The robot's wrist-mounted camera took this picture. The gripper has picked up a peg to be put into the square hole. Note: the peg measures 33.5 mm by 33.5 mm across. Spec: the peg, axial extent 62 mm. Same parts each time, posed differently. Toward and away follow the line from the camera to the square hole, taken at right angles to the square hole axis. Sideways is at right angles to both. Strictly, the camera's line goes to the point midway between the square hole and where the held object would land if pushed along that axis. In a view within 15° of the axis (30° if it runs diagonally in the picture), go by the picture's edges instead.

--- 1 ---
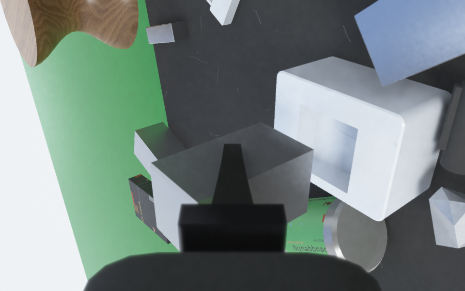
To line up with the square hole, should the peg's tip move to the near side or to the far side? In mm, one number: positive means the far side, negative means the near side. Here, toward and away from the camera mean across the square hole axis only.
0.0
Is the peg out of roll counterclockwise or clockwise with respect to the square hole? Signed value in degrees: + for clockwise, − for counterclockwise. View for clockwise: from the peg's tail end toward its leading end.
0
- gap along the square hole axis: 26.7 mm

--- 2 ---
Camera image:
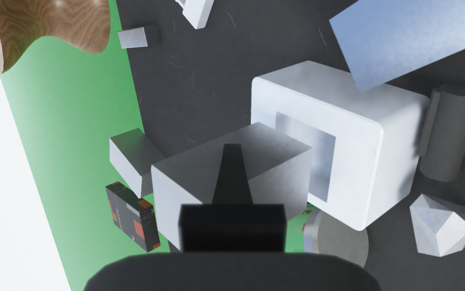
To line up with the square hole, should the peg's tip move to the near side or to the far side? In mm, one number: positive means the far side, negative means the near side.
-0.4
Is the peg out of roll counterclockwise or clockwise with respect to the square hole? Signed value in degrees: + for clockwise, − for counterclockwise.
0
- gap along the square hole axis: 12.0 mm

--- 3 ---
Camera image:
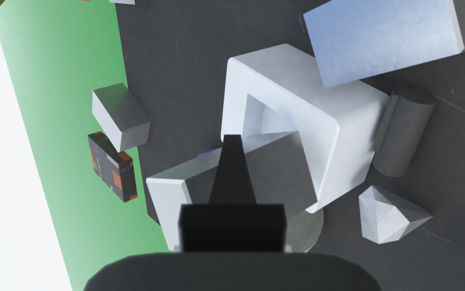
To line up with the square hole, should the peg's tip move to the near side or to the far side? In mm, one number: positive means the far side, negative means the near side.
15.1
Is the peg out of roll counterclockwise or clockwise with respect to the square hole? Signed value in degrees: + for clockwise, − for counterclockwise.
-35
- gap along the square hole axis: 8.9 mm
